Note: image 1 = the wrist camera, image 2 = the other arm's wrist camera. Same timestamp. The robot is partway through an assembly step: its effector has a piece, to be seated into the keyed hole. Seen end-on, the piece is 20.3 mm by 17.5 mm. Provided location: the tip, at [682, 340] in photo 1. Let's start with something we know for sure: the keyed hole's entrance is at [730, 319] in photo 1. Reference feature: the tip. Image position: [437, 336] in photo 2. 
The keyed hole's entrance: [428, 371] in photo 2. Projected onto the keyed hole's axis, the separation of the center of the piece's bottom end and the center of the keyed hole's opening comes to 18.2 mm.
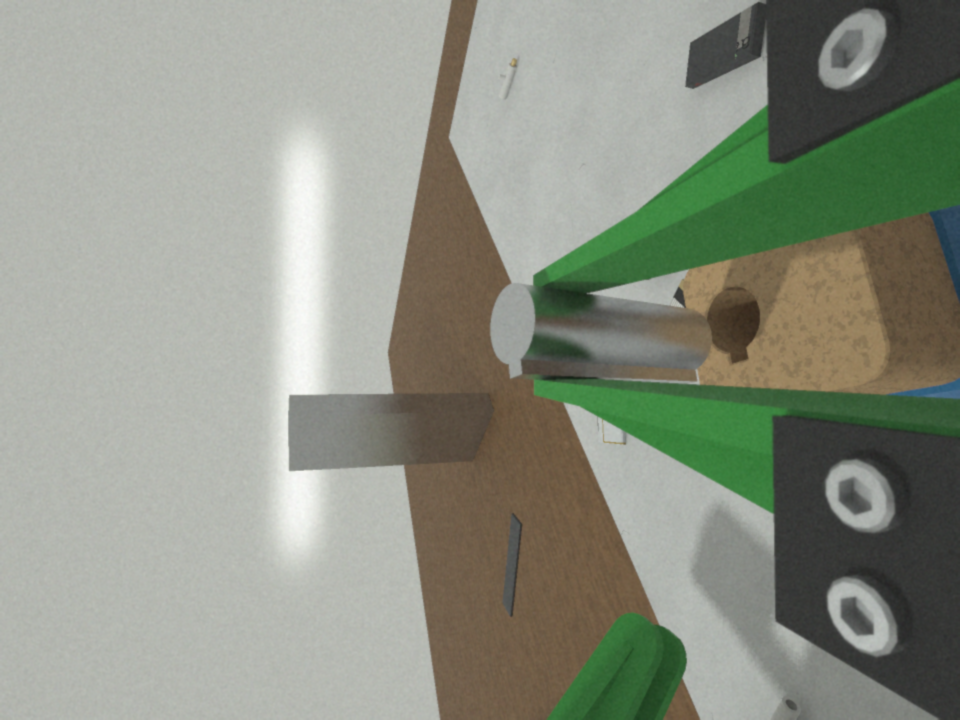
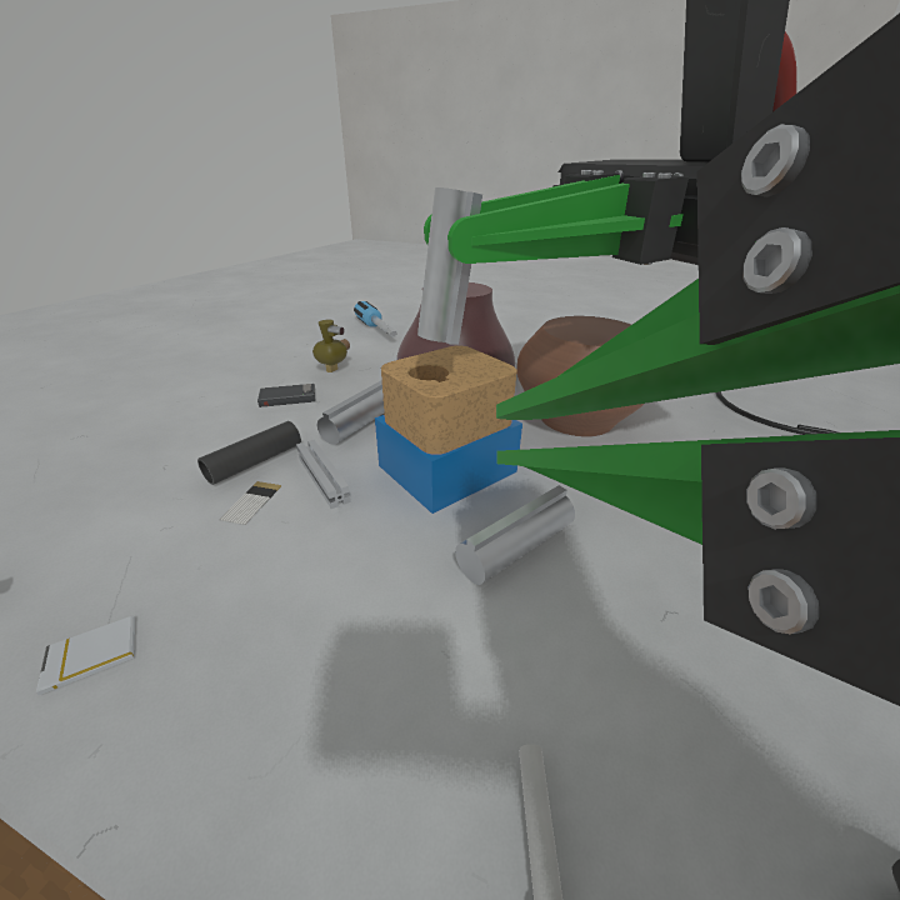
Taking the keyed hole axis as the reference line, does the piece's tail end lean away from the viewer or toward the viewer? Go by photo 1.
toward

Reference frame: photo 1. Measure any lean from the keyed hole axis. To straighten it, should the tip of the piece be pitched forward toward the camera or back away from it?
The tip should be pitched forward toward the camera.

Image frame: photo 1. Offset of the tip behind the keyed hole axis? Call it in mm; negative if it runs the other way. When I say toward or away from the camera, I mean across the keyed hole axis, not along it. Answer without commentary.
-2

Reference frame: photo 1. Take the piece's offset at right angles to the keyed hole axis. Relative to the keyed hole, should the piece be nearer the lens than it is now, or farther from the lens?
Farther

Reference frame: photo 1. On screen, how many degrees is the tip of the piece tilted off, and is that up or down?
3°, down

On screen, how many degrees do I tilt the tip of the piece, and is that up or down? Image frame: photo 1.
3°, up

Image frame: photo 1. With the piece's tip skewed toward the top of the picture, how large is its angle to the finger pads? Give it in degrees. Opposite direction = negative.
-3
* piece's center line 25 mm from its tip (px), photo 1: [613, 333]
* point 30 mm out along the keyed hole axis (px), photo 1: [641, 315]
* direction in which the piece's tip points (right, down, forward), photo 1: [0.87, 0.06, 0.49]
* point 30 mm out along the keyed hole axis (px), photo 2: [428, 305]
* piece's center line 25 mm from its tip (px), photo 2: [446, 275]
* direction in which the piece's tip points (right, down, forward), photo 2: [-0.15, 0.88, 0.45]
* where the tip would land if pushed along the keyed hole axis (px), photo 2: [437, 376]
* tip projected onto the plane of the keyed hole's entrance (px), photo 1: [735, 342]

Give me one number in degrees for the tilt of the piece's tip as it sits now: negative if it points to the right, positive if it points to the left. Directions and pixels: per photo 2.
+8°

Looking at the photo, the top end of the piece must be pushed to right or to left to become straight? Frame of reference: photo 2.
left

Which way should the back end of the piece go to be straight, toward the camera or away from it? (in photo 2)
Toward the camera, by 6°.

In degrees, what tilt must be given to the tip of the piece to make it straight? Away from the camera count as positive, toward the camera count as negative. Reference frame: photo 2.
+6°
